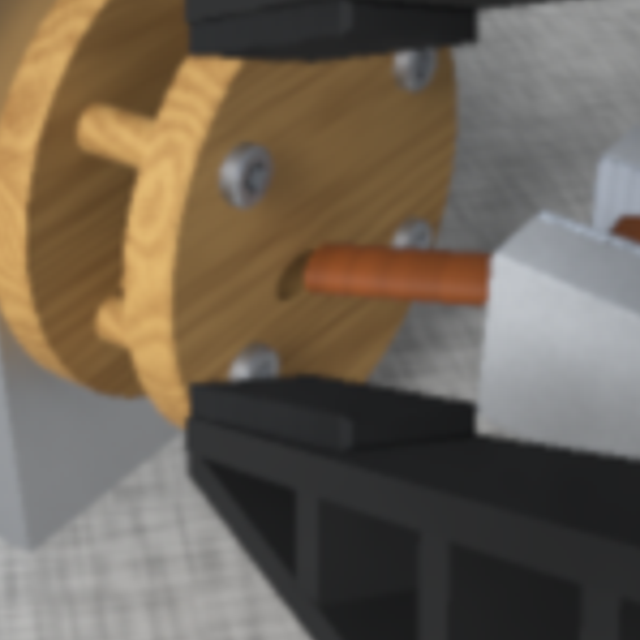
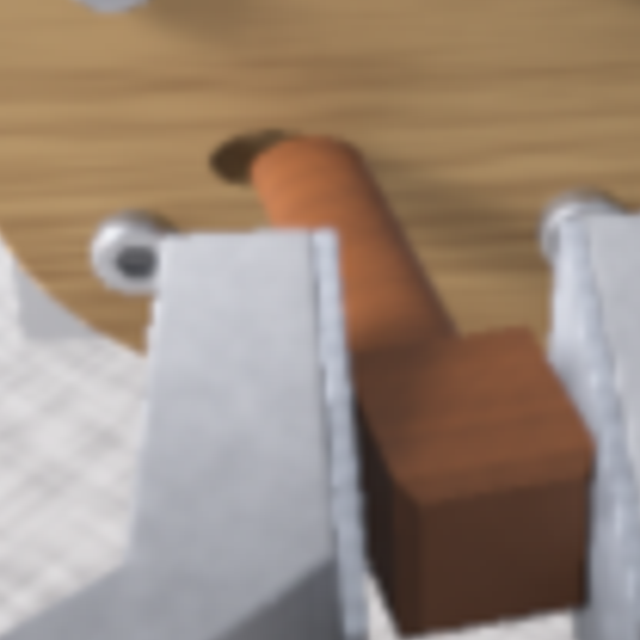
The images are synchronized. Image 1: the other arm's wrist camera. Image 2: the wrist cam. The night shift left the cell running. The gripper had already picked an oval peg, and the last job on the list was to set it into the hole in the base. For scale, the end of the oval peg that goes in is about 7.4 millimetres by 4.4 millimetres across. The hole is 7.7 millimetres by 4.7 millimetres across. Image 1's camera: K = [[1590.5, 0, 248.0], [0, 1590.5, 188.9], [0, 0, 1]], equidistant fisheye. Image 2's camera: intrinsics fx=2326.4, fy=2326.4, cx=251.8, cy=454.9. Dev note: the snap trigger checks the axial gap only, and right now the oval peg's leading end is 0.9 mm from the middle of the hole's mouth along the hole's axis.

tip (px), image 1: (320,267)
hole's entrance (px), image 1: (298,274)
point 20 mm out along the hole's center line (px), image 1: (472,335)
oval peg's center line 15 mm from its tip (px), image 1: (459,277)
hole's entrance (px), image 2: (268,159)
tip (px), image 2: (307,167)
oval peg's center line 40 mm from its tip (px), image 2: (486,524)
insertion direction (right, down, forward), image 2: [-0.03, -0.69, 0.73]
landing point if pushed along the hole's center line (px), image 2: (307,159)
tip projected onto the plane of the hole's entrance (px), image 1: (312,264)
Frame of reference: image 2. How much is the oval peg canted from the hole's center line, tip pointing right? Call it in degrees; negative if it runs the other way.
-11
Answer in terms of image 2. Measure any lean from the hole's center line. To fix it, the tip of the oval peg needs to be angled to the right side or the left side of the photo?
It needs to be angled to the right side.
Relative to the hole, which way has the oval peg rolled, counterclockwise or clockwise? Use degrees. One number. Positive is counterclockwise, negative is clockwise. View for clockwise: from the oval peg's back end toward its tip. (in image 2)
0
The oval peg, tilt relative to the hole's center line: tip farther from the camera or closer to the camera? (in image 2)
farther
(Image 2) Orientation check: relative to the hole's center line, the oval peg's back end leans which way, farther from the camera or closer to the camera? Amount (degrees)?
closer, 8°
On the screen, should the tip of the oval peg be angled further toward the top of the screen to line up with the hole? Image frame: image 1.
Yes
